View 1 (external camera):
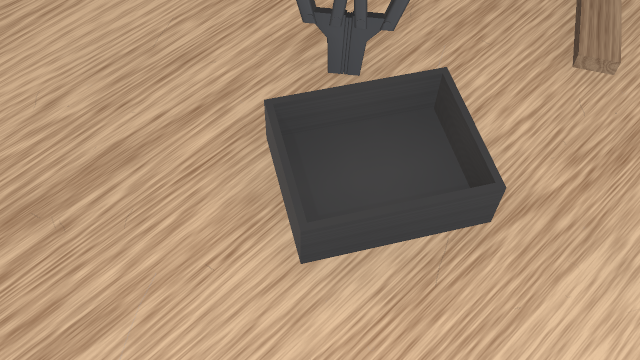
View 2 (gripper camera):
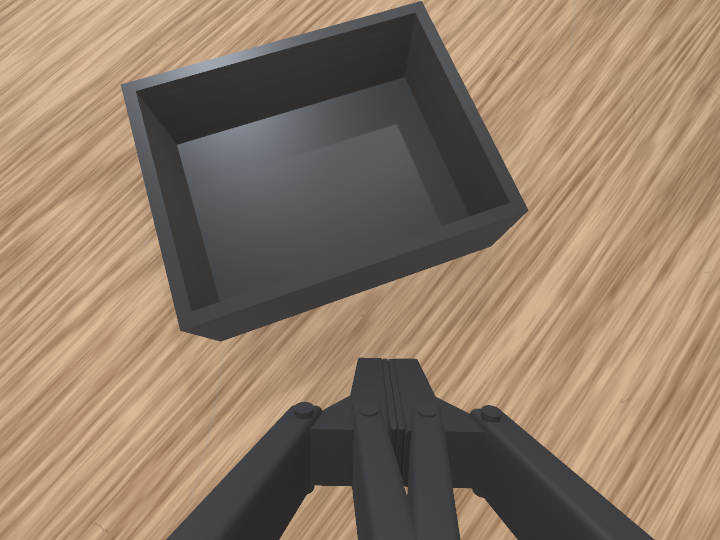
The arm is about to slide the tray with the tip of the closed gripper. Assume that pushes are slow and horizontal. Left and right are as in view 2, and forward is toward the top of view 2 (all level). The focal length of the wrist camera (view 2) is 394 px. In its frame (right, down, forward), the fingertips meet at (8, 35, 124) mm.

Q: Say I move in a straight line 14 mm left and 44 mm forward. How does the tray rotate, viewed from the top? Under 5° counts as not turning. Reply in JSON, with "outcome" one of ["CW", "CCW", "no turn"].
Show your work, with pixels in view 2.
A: The push goes from (386, 380) to (345, 248).
In view 2, it goes mostly up.
The center of mass is at (321, 178).
The push's line passes through the center of mass.
Pushing up, through the center of mass, slides it with almost no turn.
Answer: {"outcome": "no turn"}

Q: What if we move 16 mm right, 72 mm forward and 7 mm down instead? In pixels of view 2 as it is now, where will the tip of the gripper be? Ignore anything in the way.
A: (424, 184)

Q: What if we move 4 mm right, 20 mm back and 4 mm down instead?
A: (400, 447)

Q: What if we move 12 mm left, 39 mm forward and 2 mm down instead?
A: (348, 263)

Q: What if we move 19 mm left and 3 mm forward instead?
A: (327, 369)
